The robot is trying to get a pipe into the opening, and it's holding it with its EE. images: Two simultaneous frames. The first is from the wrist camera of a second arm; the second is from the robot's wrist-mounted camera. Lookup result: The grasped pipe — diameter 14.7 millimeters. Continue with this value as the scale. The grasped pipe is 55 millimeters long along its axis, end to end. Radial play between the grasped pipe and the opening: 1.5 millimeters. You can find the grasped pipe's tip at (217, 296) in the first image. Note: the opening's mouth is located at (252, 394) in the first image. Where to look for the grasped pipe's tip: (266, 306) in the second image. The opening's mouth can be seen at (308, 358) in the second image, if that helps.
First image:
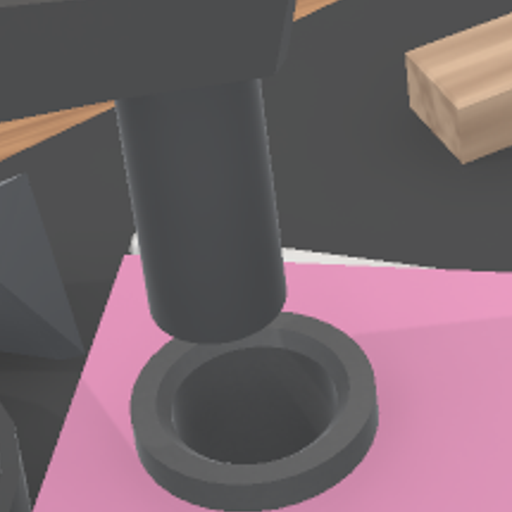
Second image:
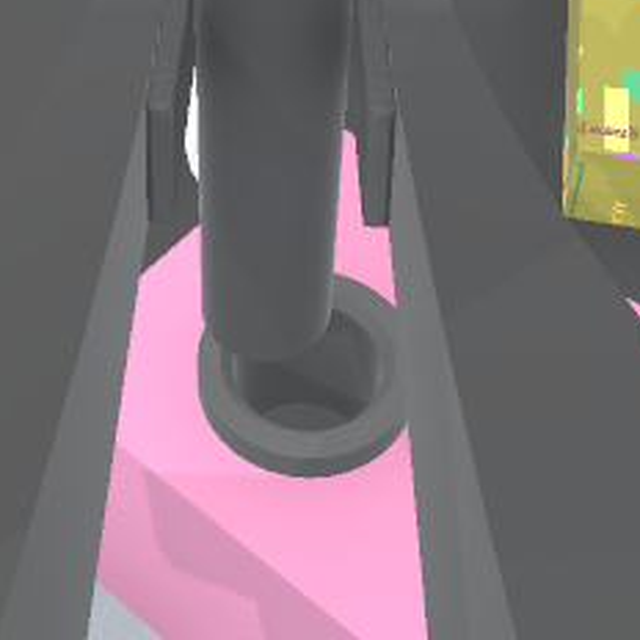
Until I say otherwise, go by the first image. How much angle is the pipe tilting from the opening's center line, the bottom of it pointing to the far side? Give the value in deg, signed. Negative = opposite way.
0
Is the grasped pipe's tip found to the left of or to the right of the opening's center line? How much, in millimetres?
2 mm left
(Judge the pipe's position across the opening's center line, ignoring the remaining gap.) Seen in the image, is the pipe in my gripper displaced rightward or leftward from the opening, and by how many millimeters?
Leftward, 2 mm
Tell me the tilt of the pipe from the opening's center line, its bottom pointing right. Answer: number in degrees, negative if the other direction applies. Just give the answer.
0
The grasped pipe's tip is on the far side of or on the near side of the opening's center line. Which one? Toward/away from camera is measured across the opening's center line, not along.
Far side
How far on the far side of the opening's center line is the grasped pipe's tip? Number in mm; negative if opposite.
5
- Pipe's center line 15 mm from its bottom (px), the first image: (201, 185)
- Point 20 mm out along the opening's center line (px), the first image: (232, 249)
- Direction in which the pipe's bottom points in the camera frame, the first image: [0.09, 0.84, 0.54]
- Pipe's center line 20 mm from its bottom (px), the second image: (269, 187)
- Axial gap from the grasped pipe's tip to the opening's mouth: 10 mm
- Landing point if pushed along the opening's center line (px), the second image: (264, 359)
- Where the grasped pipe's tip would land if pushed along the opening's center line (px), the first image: (228, 367)
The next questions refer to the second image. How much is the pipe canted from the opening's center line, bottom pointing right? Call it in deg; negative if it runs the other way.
0
